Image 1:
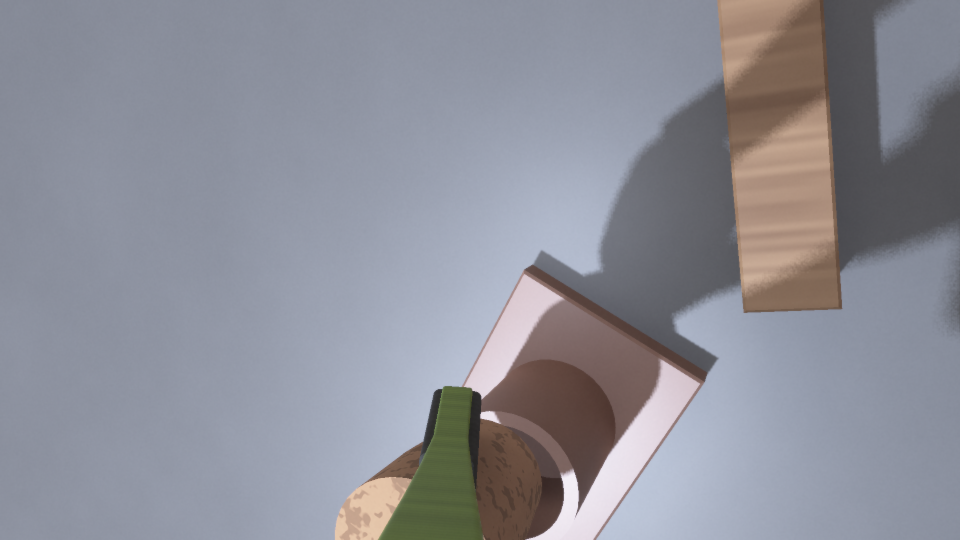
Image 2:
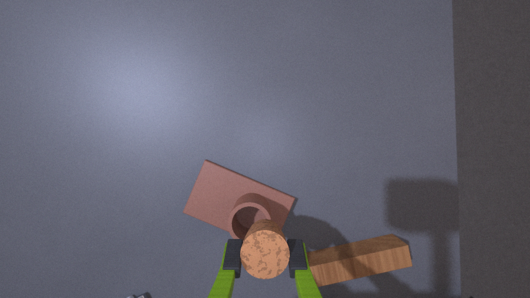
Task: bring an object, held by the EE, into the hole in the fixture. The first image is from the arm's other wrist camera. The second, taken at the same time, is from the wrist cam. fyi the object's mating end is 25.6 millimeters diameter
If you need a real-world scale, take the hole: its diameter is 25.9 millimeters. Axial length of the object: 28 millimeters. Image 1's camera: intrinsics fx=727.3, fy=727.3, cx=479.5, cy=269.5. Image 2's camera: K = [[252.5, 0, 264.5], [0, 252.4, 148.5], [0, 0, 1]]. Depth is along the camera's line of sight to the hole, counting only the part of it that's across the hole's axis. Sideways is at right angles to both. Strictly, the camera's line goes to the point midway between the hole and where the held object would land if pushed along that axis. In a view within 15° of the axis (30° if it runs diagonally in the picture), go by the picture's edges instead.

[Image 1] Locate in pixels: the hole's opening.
(504, 483)
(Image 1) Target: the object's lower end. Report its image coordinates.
(485, 474)
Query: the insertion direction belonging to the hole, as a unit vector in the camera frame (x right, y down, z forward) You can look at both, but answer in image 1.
[0.39, -0.20, 0.90]
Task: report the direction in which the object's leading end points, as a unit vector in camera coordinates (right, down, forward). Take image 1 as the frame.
[0.39, -0.20, 0.90]
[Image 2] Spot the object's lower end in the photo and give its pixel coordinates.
(264, 235)
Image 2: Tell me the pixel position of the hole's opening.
(249, 224)
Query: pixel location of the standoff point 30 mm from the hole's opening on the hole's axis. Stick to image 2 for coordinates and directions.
(246, 240)
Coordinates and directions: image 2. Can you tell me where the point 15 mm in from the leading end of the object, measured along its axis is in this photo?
(264, 244)
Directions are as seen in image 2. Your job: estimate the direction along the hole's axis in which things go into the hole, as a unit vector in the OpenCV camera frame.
[0.00, -0.03, 1.00]
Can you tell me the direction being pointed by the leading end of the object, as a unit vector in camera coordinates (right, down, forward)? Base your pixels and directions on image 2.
[0.00, -0.03, 1.00]
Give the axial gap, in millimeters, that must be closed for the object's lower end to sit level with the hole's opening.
17.1 mm
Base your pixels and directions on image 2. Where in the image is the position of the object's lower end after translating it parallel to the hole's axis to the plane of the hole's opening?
(264, 226)
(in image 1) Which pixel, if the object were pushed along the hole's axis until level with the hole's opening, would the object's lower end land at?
(516, 436)
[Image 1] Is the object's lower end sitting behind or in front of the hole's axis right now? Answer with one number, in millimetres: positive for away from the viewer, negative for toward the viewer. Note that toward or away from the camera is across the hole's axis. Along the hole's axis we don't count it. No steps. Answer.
-10.7
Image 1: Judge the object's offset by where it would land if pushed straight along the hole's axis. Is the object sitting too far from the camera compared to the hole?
No
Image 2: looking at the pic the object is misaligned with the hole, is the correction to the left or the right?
to the left
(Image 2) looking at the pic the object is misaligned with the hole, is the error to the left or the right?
to the right
